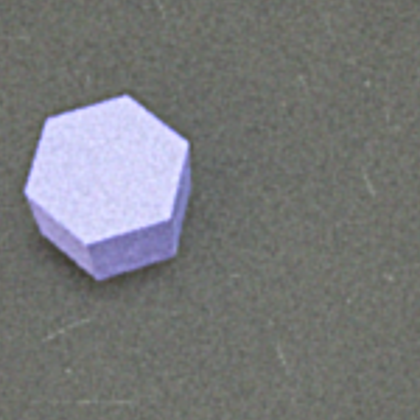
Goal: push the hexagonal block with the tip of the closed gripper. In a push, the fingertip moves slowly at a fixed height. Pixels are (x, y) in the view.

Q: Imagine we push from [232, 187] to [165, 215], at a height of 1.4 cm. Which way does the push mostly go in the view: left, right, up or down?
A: left

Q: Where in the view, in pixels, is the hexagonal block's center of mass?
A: [112, 189]

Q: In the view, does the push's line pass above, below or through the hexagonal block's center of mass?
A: Below it

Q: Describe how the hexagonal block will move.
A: It slides, and turns clockwise by about 20° (seen from above).
